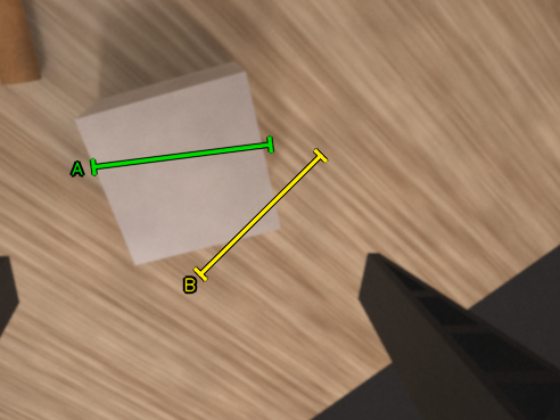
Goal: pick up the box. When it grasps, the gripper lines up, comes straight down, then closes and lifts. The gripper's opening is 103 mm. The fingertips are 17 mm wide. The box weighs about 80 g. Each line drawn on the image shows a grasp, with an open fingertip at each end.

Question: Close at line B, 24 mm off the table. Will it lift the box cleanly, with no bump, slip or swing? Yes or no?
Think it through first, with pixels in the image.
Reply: Open fingertips: (200, 274) and (320, 155)
Way in: clear.
The fingers overlap it by 23 mm from their tips.
They meet a corner or a slope.
That's too steep for friction to hold.
Answer: No
